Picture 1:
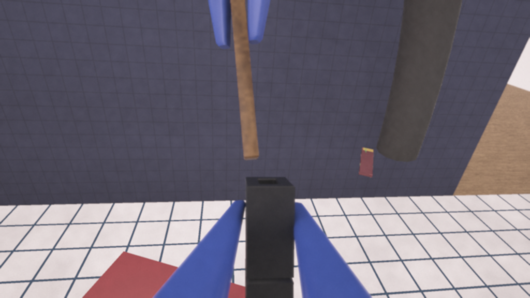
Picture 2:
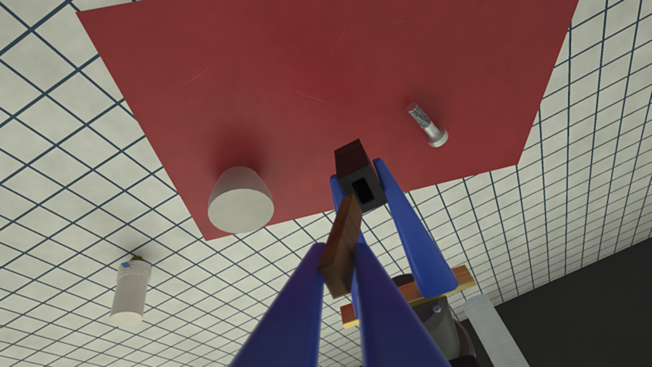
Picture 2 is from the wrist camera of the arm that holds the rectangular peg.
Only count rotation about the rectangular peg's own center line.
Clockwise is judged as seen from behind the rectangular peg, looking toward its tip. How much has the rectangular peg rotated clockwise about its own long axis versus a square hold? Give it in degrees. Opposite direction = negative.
-26

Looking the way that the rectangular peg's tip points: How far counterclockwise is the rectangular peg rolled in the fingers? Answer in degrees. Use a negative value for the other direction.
26

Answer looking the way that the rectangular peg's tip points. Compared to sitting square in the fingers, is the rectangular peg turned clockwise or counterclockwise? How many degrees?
26° counterclockwise
